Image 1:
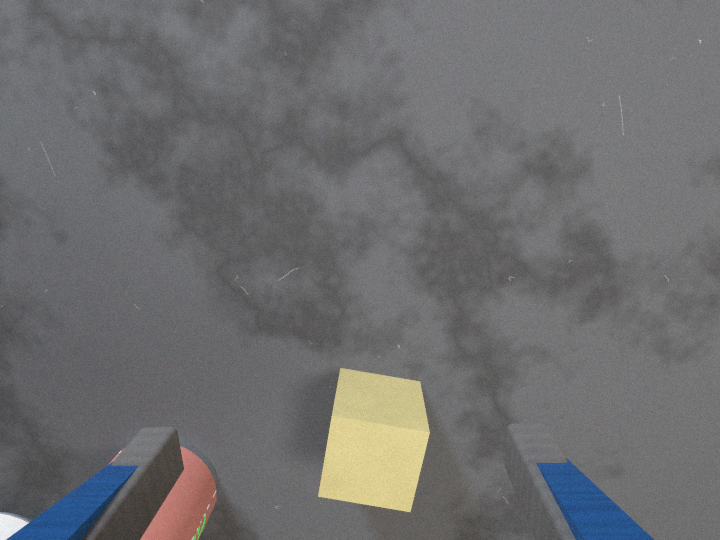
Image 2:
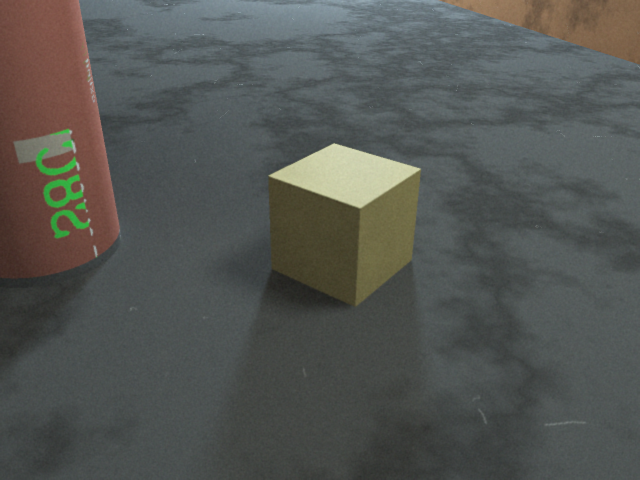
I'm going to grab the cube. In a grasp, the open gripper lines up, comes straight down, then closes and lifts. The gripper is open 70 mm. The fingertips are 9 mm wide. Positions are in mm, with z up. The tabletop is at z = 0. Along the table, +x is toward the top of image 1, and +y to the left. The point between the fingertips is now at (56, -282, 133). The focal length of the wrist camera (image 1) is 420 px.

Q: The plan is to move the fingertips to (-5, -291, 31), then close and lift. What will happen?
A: It's held firmly, and lifts cleanly.
